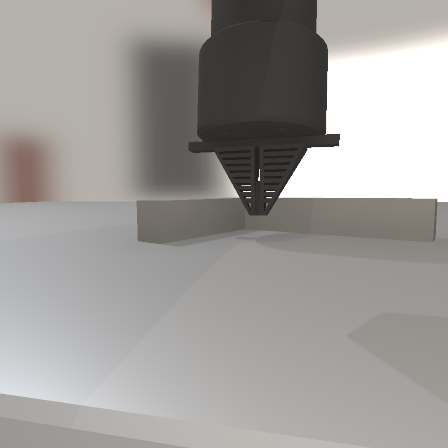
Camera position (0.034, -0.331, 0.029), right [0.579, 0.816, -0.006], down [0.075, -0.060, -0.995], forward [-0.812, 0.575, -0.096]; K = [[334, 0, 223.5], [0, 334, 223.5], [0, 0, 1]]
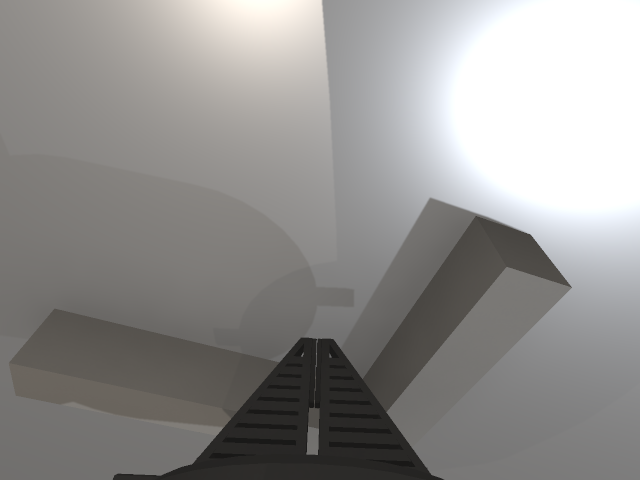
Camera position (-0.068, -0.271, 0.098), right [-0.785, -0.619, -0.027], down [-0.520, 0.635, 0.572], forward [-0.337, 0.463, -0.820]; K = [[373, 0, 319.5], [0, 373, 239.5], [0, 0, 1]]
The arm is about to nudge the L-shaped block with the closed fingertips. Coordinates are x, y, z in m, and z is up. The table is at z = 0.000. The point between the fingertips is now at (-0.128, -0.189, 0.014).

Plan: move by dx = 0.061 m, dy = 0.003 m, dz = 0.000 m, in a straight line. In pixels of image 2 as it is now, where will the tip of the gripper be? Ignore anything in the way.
(143, 256)

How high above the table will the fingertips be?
0.014 m

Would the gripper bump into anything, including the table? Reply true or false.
false

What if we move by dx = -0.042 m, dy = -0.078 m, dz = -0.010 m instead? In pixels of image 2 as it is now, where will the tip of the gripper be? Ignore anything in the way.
(584, 242)

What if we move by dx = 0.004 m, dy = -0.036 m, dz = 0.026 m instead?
(394, 341)
